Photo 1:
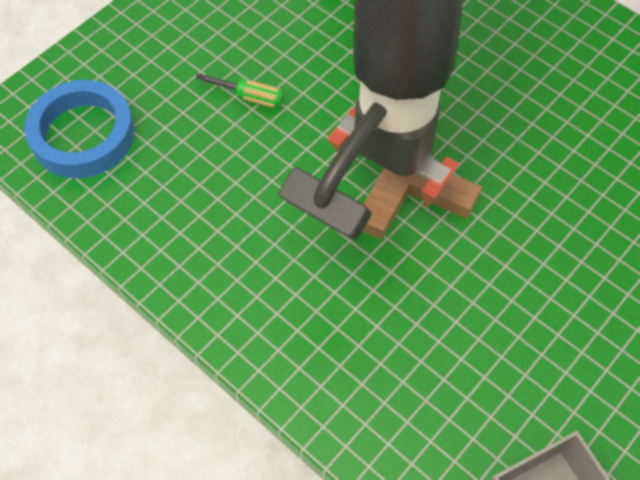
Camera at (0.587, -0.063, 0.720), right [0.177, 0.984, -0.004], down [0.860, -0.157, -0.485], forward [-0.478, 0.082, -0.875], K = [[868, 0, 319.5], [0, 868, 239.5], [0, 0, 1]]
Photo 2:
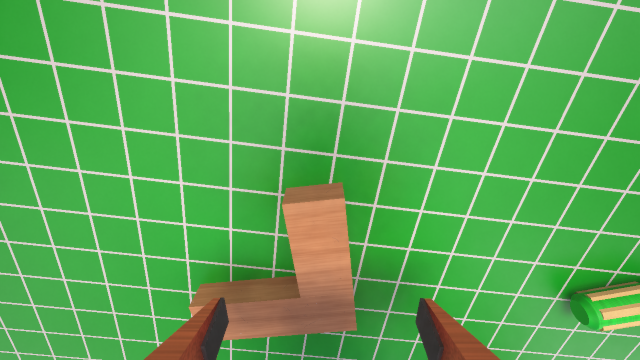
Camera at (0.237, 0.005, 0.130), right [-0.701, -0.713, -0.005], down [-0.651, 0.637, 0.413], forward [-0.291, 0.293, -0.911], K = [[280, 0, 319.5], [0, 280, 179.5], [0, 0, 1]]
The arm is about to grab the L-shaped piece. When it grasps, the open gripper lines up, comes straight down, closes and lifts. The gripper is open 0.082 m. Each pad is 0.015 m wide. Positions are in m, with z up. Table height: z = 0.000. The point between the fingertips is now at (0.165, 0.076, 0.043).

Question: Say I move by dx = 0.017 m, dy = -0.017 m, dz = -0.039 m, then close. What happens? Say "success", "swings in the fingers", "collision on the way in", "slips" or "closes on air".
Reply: success

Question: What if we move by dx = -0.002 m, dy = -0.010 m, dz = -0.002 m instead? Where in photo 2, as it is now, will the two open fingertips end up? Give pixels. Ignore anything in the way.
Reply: (247, 297) and (438, 297)

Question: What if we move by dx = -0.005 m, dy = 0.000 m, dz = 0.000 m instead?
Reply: (236, 315) and (424, 316)

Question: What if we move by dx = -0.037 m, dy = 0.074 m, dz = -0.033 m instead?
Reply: (217, 353) and (342, 353)

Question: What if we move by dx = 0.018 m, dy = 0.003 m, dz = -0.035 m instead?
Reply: (216, 238) and (371, 238)

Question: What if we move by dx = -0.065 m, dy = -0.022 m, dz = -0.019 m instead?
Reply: (358, 321) and (511, 321)
